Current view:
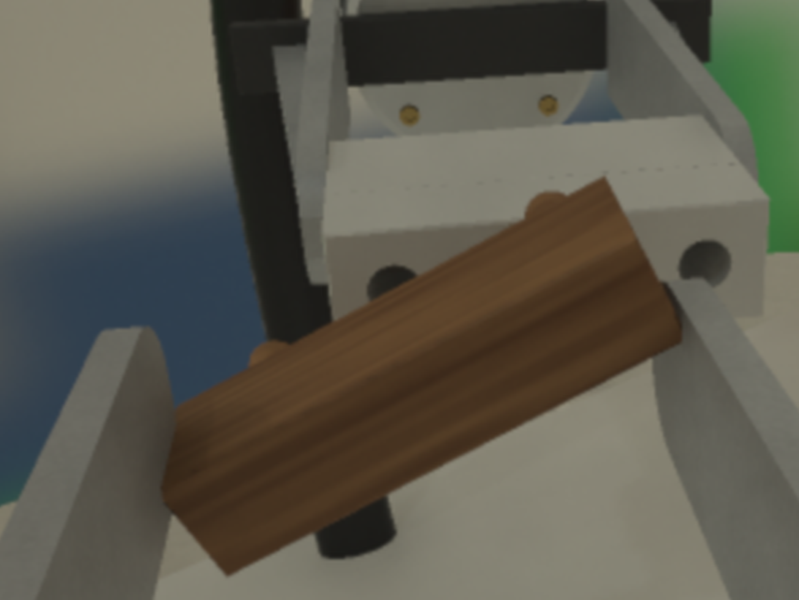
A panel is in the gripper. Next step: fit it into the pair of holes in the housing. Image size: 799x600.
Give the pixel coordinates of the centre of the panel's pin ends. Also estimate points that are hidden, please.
(410, 289)

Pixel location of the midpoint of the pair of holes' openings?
(551, 278)

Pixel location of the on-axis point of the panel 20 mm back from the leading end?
(415, 354)

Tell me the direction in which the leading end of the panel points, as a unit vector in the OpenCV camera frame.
[-0.12, -0.48, 0.87]

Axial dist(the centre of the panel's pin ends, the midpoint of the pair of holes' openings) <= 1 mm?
Yes

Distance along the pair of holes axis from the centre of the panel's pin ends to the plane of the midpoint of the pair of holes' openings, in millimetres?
0 mm

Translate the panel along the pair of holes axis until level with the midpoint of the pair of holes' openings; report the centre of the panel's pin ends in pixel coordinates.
(410, 289)

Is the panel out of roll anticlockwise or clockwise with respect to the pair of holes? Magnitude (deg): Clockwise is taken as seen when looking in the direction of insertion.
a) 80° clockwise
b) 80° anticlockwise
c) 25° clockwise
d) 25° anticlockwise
d

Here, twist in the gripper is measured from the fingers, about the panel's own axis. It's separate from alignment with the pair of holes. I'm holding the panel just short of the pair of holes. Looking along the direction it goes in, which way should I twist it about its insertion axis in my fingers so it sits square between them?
Clockwise

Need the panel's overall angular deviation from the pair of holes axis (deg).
0
